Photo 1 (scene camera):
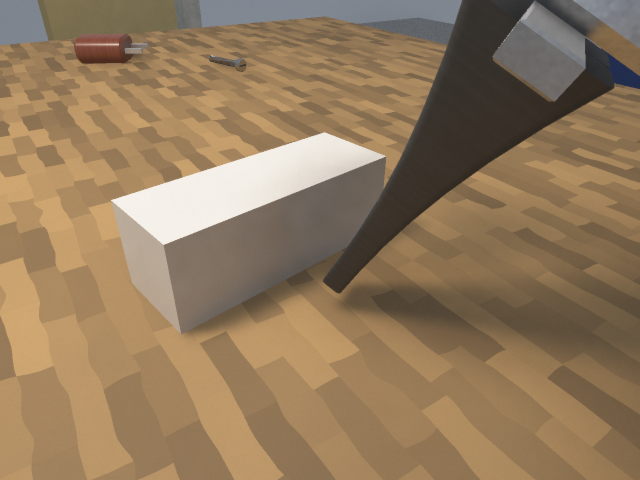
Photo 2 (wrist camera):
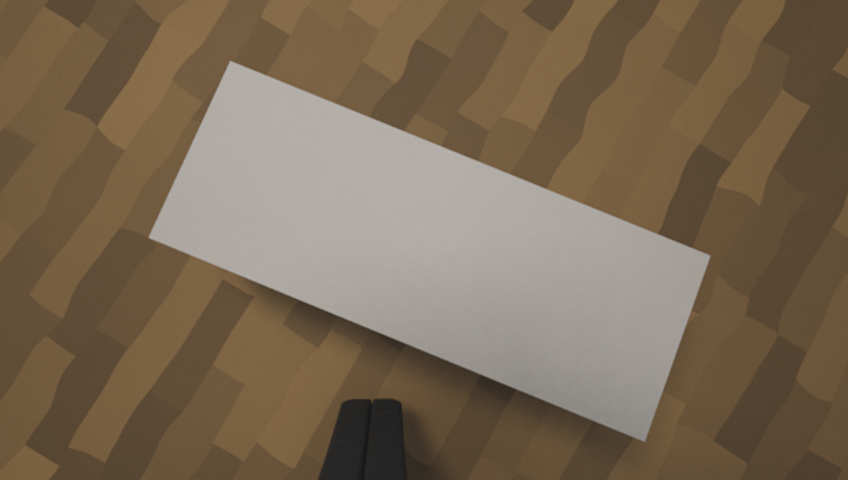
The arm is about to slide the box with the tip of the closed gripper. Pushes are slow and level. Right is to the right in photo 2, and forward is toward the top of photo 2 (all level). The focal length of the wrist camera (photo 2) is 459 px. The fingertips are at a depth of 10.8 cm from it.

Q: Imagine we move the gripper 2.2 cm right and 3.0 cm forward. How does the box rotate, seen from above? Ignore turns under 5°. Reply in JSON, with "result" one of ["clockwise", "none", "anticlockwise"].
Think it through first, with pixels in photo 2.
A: The push goes from (372, 408) to (464, 280).
In photo 2, it goes mostly up.
The center of mass is at (429, 251).
The push's line passes right of the center of mass.
Pushing up, right of the center of mass, turns it counterclockwise.
Answer: {"result": "anticlockwise"}

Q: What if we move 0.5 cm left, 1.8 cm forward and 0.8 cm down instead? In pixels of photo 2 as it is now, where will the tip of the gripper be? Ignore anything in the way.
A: (358, 325)

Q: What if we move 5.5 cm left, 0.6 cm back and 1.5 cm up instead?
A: (86, 462)

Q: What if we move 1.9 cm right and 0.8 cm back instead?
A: (453, 442)
